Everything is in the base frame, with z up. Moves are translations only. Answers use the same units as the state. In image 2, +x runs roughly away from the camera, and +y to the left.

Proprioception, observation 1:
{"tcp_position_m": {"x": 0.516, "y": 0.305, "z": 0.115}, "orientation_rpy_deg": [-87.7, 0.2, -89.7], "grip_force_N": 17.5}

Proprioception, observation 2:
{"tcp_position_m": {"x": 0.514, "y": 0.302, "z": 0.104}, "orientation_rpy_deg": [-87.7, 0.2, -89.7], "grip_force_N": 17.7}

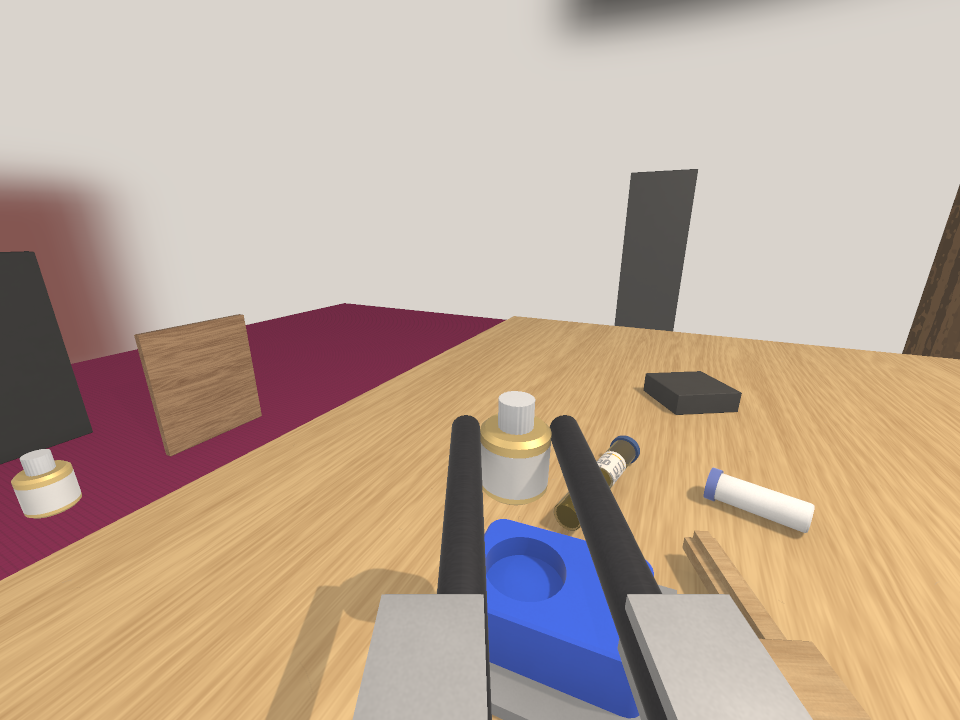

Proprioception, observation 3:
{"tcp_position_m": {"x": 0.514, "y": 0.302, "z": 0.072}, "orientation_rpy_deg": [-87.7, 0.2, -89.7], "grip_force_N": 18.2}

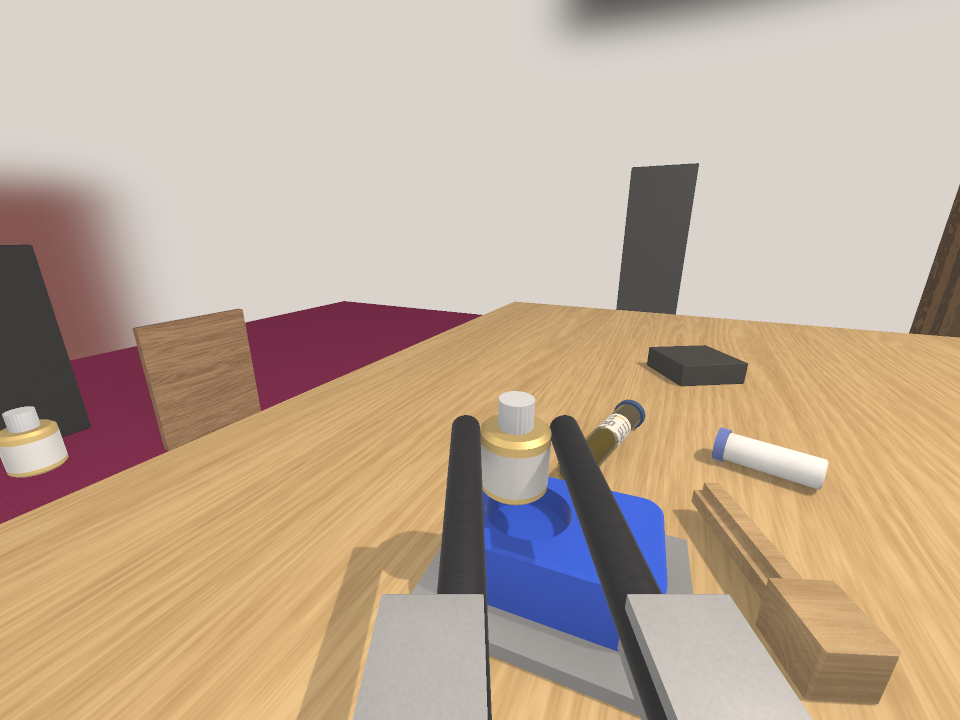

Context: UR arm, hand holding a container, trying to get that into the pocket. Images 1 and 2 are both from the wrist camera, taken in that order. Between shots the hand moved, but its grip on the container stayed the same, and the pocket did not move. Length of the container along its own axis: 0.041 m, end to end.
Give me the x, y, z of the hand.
{"x": 0.514, "y": 0.302, "z": 0.072}
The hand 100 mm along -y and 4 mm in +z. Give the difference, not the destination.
{"x": 0.000, "y": -0.100, "z": 0.004}
